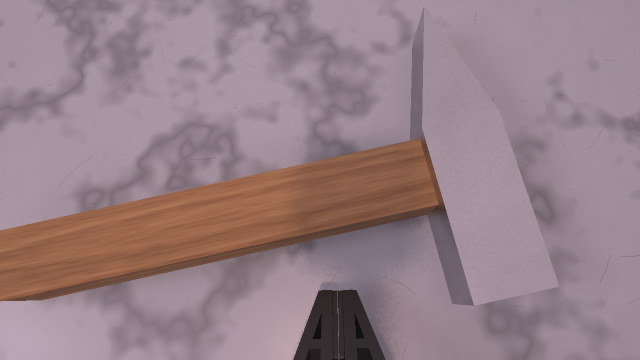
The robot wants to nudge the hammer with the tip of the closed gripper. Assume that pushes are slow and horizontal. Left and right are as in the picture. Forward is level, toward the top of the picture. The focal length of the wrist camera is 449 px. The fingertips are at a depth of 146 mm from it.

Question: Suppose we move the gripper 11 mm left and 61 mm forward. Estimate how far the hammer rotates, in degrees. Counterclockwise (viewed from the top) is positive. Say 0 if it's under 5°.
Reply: -40

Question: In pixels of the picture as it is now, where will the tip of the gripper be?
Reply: (305, 133)

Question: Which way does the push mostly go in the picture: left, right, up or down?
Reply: up

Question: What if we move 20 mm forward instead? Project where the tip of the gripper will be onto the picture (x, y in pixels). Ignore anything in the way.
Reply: (337, 247)
